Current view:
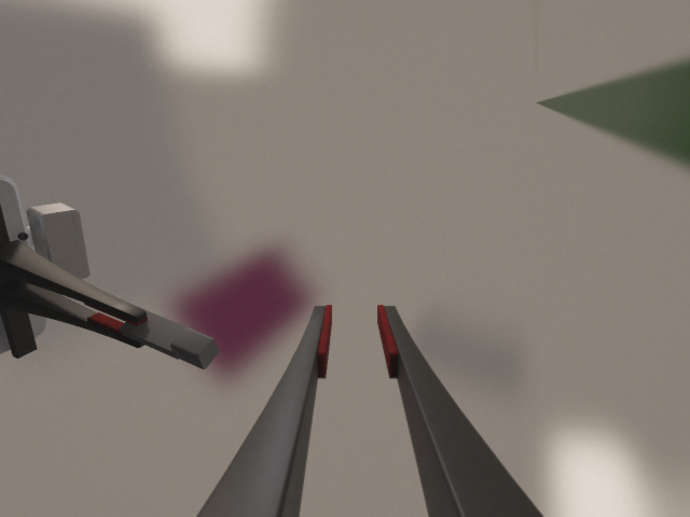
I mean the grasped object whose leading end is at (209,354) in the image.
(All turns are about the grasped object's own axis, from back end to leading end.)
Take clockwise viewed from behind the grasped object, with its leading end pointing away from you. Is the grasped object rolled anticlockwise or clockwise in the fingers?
clockwise

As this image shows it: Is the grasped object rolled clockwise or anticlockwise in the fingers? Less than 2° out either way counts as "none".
anticlockwise

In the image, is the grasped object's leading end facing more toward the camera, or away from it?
toward
